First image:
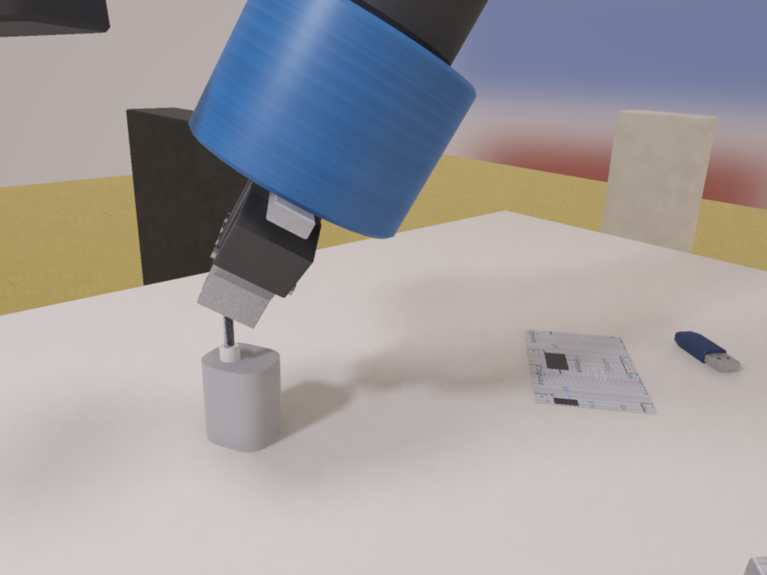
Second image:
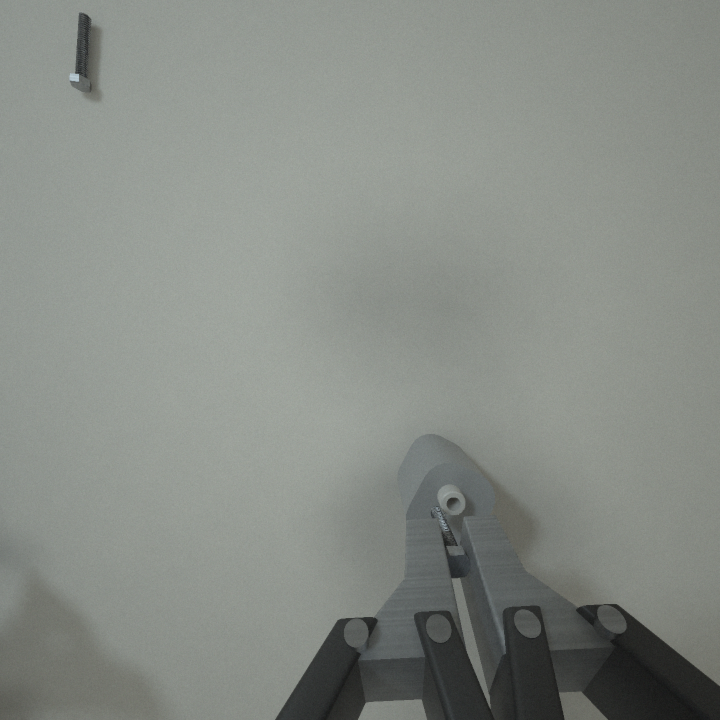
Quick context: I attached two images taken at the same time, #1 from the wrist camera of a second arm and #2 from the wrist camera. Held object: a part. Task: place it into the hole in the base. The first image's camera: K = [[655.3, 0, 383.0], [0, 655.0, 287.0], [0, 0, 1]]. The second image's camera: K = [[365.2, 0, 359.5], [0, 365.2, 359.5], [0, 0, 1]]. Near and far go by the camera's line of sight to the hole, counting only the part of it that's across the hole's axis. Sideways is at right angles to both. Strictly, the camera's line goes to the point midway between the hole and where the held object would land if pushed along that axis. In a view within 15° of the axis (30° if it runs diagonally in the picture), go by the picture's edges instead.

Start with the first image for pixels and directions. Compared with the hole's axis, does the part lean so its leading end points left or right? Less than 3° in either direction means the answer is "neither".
neither
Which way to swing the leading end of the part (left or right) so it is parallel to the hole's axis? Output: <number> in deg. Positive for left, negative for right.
0
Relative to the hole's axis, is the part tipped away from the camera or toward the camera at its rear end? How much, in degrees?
0°
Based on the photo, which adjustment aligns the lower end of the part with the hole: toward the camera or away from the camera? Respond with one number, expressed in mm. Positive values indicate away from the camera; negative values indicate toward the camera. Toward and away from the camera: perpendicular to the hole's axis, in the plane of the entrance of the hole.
5.9
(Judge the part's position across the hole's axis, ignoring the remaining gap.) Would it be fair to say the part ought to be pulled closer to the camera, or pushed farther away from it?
pushed
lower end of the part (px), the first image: (229, 345)
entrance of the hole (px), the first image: (229, 345)
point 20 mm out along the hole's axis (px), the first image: (227, 298)
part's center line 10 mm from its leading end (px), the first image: (228, 321)
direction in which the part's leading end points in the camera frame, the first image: [-0.03, 0.94, 0.34]
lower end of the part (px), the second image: (436, 511)
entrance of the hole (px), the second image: (453, 504)
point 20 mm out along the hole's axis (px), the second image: (472, 540)
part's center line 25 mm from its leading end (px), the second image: (456, 563)
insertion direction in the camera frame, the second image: [0.02, -0.07, 1.00]
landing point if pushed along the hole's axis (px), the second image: (434, 507)
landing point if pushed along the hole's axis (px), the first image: (229, 352)
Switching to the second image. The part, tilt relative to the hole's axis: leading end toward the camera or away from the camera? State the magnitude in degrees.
0°
